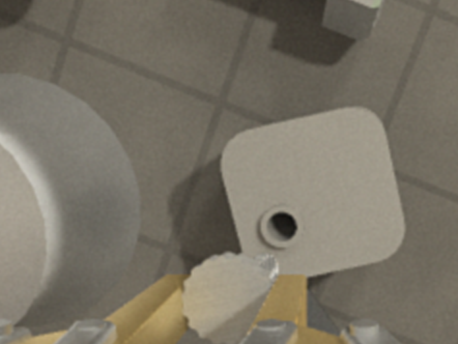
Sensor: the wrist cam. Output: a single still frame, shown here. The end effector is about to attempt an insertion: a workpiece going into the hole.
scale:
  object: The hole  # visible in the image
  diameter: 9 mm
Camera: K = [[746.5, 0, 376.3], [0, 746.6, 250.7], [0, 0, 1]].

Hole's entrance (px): (282, 226)
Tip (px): (264, 267)
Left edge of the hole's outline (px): (266, 226)
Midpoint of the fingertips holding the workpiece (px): (236, 298)
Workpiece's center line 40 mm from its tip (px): (229, 298)
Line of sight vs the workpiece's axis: 14°
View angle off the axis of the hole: 12°
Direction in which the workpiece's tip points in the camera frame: [0.04, -0.14, 0.99]
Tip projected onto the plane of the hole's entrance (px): (276, 249)
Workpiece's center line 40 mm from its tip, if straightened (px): (237, 310)
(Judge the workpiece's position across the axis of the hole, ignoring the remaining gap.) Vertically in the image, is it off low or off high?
Low
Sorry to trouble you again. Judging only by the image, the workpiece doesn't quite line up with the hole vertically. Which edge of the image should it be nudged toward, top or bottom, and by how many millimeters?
Top, 6.8 mm
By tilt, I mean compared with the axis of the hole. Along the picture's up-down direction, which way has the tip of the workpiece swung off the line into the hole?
Downward
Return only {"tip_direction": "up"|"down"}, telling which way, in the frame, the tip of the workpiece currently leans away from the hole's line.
{"tip_direction": "down"}
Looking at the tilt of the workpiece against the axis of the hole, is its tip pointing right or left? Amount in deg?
Right, 2°
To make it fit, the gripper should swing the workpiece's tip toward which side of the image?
Left
